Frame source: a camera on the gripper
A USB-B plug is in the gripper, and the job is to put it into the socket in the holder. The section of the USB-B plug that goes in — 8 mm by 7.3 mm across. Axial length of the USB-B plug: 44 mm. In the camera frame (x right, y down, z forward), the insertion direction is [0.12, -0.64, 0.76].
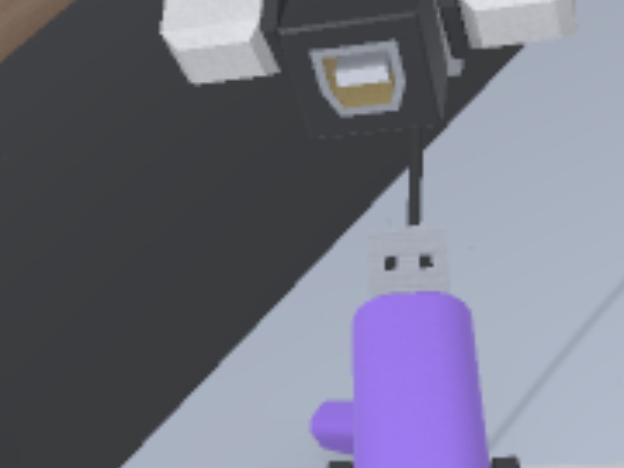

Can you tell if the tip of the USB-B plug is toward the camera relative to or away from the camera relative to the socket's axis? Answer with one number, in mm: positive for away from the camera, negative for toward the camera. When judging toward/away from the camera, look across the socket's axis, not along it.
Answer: 3
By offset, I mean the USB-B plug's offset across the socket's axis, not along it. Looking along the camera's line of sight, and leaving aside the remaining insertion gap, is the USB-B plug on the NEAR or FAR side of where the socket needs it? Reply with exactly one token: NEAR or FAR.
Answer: FAR
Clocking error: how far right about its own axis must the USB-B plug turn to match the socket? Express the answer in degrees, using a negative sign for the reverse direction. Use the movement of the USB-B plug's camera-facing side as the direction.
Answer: -9.2
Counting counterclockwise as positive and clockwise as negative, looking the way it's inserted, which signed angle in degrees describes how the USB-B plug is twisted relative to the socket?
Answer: -9.2°
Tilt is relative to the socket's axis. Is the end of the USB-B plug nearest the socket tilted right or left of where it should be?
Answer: left
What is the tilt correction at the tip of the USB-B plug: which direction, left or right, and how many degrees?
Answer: Right, 7.6°
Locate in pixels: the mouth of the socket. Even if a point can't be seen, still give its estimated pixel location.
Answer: (361, 80)
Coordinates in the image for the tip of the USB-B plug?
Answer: (407, 250)
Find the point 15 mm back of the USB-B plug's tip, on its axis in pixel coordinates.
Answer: (414, 355)
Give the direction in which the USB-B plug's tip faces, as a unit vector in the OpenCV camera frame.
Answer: [-0.01, -0.67, 0.75]
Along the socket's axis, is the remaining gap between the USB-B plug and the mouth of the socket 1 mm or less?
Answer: no
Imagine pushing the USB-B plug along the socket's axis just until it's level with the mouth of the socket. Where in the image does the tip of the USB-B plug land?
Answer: (424, 113)
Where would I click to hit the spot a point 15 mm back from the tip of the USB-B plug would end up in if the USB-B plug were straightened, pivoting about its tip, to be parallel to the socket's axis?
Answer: (394, 352)
